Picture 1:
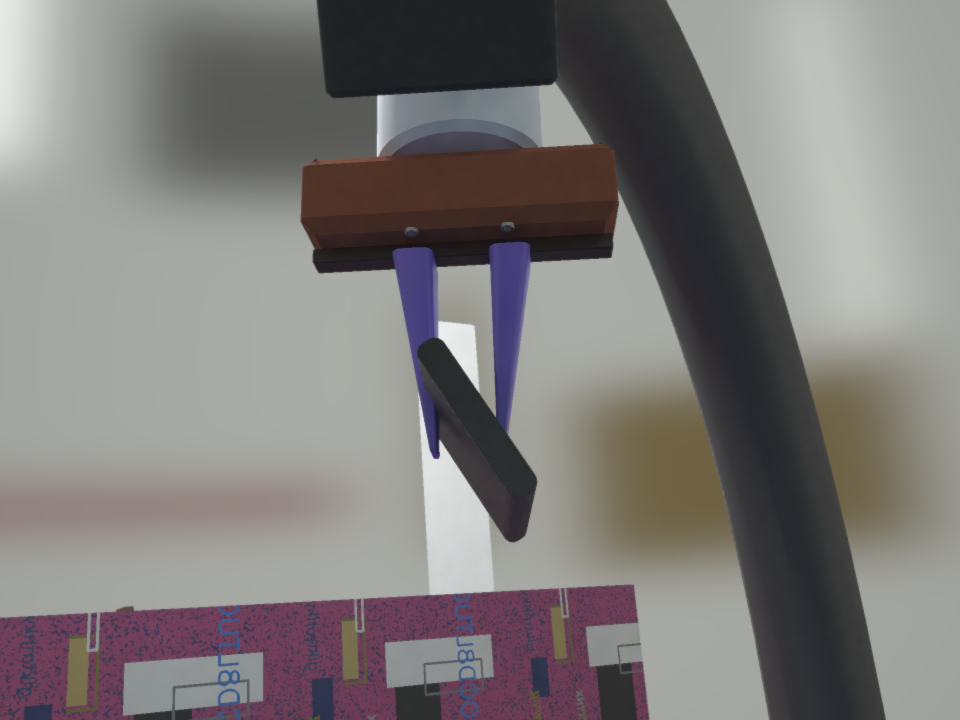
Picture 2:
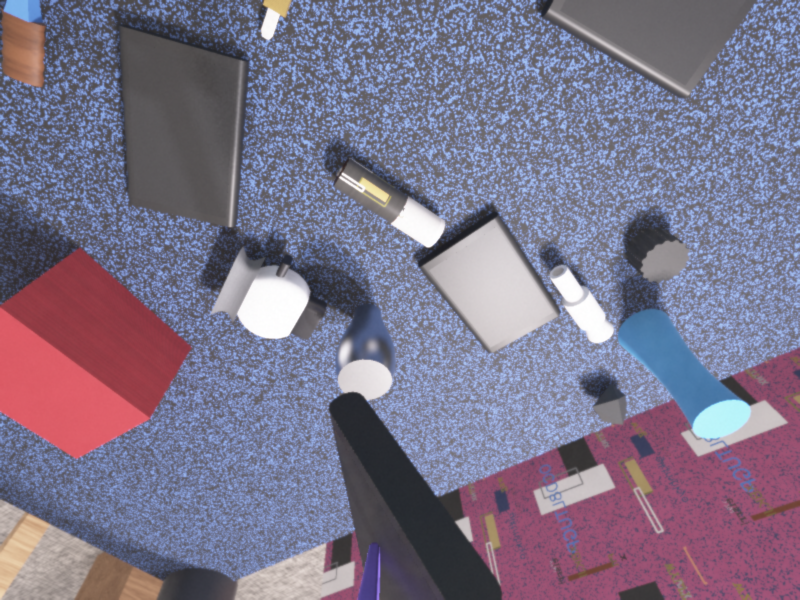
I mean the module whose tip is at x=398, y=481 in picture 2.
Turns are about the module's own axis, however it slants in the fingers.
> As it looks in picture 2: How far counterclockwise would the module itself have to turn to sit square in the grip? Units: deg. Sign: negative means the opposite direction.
-31.4

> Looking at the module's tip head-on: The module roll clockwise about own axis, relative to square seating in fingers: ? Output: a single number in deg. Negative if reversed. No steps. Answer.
-31.4

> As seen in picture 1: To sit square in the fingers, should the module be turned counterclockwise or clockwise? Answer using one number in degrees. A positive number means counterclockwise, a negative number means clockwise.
-31.4
